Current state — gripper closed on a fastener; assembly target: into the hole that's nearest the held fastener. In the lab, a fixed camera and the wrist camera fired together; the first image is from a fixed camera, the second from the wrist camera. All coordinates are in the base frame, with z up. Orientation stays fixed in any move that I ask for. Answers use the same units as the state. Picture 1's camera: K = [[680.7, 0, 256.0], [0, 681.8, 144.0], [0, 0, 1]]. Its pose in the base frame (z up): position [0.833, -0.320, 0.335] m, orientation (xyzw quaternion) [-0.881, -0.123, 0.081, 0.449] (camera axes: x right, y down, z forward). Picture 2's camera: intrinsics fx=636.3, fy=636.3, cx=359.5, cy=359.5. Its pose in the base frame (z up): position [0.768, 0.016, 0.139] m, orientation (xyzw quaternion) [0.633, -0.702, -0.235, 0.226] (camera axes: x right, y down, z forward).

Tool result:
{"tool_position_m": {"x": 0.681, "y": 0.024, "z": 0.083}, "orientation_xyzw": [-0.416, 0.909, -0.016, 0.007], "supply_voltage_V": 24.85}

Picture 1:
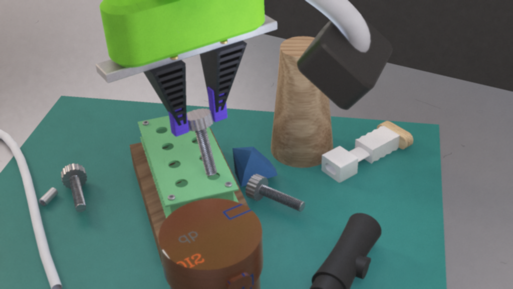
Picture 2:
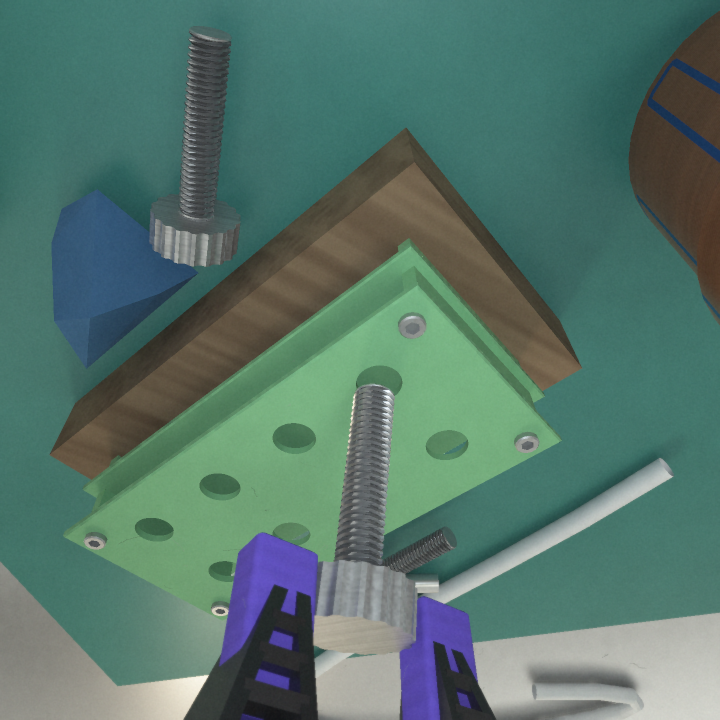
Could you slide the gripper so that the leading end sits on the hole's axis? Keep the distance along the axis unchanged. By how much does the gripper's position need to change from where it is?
{"x": 0.002, "y": -0.001, "z": 0.000}
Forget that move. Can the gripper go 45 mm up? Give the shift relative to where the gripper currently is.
{"x": 0.000, "y": 0.000, "z": 0.045}
